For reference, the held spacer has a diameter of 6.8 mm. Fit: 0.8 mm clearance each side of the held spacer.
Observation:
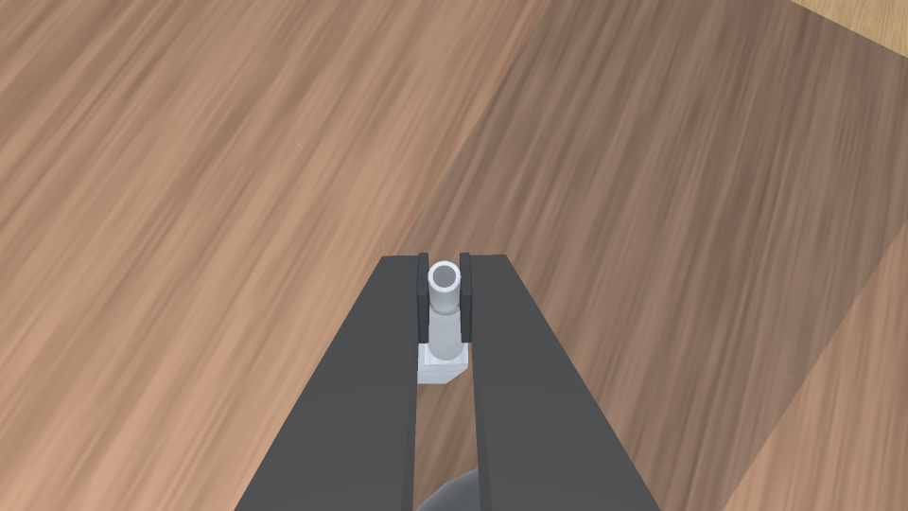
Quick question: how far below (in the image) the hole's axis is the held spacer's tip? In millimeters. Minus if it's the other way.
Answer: 0
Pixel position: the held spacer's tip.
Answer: (444, 297)
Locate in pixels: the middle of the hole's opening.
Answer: (445, 295)
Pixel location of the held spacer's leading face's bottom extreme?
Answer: (444, 311)
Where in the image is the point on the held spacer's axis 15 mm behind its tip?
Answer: (444, 279)
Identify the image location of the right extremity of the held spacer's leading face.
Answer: (459, 297)
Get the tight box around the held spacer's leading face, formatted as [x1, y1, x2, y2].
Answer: [430, 283, 459, 311]
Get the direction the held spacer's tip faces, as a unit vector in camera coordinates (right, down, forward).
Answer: [-0.01, 0.31, 0.95]
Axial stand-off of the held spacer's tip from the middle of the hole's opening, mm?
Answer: Hard to tell when looking along the axis: roughly 0 to 10 mm. A look from the side would settle it.
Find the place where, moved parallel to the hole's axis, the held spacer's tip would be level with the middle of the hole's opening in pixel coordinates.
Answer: (444, 297)
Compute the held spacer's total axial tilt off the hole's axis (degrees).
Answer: 0°
